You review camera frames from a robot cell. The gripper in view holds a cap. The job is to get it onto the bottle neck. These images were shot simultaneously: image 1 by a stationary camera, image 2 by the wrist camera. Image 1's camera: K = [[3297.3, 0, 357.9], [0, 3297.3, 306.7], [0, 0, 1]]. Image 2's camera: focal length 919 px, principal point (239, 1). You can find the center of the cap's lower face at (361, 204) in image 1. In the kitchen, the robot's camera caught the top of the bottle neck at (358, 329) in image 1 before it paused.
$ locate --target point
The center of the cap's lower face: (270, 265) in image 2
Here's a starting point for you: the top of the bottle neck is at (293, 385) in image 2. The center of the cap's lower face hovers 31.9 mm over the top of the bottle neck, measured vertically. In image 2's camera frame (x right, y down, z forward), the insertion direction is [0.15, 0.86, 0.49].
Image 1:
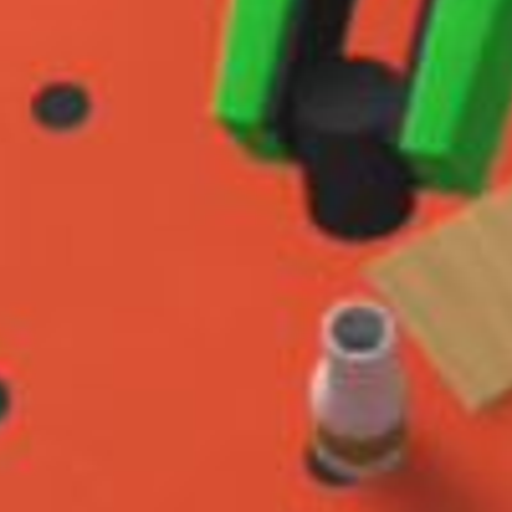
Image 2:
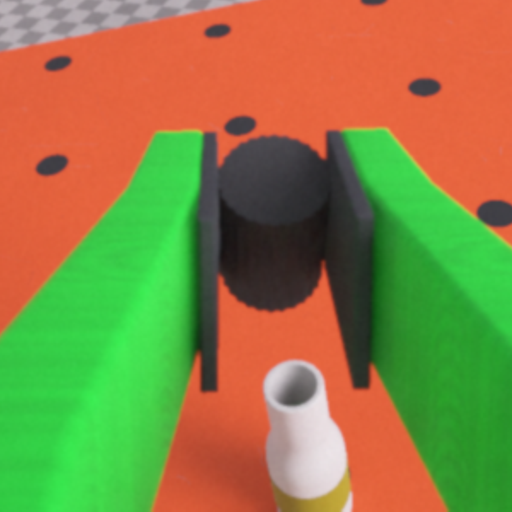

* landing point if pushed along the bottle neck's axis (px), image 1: (362, 316)

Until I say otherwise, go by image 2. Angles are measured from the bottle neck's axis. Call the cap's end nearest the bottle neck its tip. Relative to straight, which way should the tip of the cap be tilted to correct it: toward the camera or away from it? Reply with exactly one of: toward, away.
toward

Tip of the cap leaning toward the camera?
No
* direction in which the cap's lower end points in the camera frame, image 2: [0.00, 0.76, 0.65]
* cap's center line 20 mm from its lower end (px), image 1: (350, 103)

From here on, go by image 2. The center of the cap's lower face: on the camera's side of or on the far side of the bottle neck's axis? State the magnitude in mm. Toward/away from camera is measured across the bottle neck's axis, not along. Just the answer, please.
camera's side, 2.4 mm

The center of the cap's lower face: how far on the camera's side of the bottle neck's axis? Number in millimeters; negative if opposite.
2.4
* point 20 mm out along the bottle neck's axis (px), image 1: (358, 260)
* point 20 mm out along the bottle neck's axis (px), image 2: (278, 306)
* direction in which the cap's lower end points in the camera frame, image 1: [0.08, 0.70, 0.71]

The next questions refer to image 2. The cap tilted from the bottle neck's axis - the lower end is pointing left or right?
left

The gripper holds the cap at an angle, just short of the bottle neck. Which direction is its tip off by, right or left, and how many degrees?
Left, 7 degrees
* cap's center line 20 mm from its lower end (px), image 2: (274, 186)
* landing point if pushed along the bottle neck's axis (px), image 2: (294, 396)
